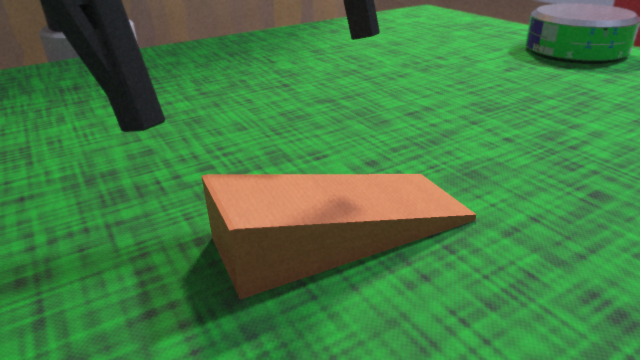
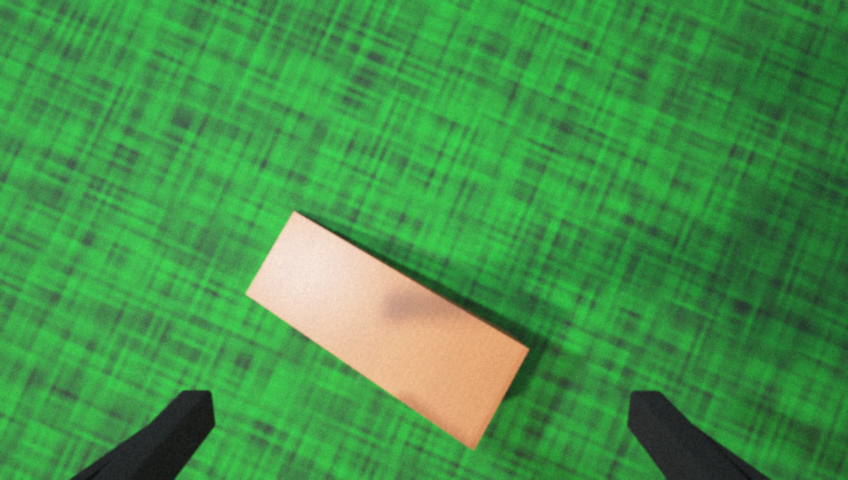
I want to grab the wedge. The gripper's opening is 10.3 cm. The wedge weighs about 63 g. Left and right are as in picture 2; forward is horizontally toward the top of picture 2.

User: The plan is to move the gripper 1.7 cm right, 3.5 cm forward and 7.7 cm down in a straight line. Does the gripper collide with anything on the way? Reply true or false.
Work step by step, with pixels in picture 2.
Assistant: Path of the gripper's tip: (421, 408) to (460, 264)
Height above the table: 7.1 cm to -0.6 cm
After 6.7 cm, a finger hits the wedge at (324, 295).
Answer: true
